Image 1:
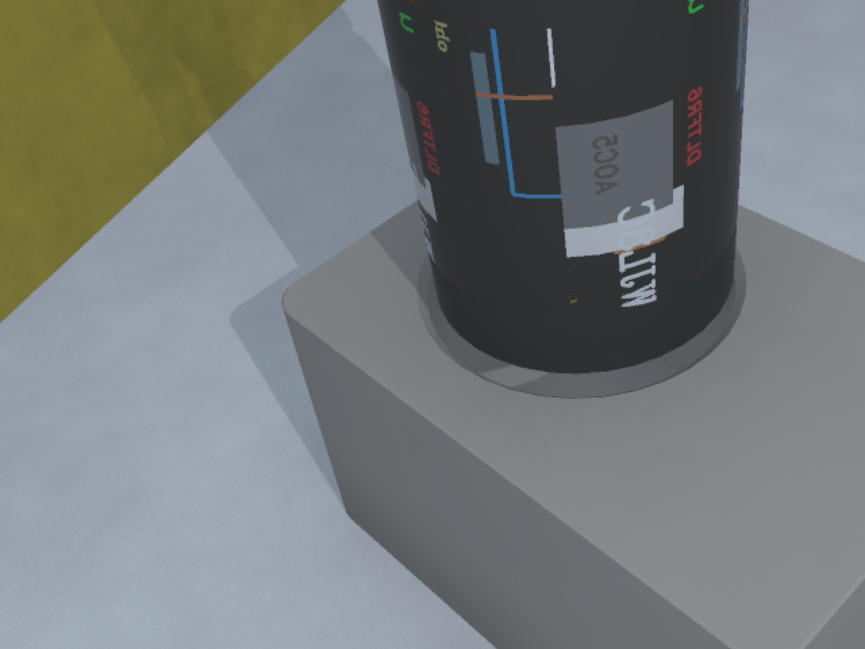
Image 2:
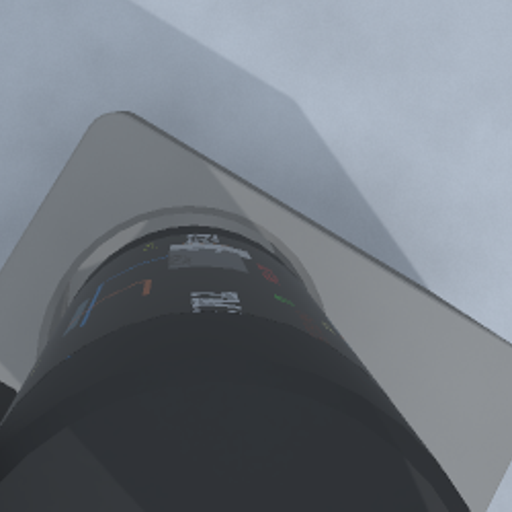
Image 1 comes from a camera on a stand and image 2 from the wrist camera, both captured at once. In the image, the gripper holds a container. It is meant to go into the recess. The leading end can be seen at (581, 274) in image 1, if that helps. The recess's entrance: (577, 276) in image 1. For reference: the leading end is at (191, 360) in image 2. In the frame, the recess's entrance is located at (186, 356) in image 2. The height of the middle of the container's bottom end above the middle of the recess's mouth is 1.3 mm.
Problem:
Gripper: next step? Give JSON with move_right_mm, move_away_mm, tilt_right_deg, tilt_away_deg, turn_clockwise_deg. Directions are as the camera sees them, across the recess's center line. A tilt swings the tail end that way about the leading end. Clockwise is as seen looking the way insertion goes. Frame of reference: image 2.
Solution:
{"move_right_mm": -1.0, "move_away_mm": -0.8, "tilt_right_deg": 2, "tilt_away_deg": 1, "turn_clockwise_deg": 0}
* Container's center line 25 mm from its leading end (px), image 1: (574, 179)
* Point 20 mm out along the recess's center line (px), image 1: (574, 203)
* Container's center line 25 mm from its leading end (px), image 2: (193, 395)
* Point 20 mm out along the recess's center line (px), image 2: (190, 384)
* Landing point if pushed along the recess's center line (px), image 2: (191, 359)
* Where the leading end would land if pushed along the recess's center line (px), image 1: (581, 278)
